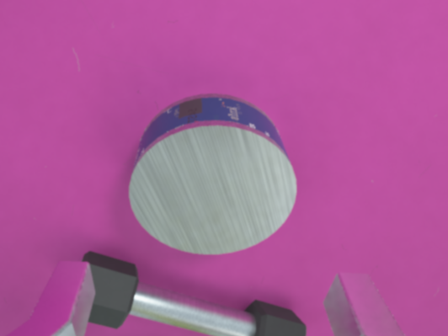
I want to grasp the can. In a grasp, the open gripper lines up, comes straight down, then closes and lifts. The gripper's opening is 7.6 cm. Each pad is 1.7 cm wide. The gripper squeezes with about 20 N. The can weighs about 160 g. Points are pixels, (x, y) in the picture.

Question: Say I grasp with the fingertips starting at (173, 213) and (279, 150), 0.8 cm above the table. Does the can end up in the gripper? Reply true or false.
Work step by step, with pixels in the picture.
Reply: Way in: a finger hits the can at (161, 236).
Answer: false
